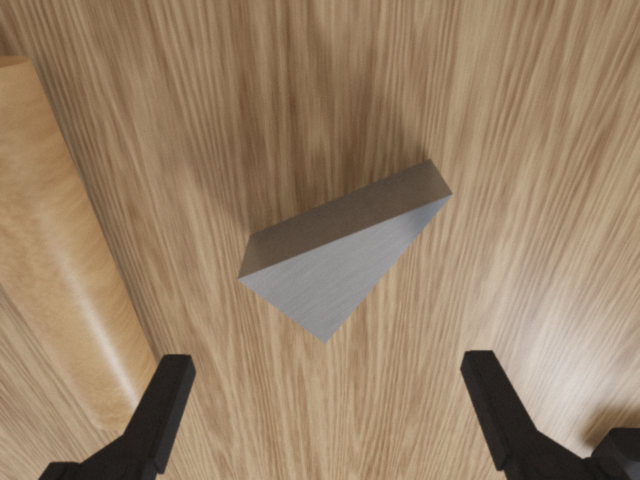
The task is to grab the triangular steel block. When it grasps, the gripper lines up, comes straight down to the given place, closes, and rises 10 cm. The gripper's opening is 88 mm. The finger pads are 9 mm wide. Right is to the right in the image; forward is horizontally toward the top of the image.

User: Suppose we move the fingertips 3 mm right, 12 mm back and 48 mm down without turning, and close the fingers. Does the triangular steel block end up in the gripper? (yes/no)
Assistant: no
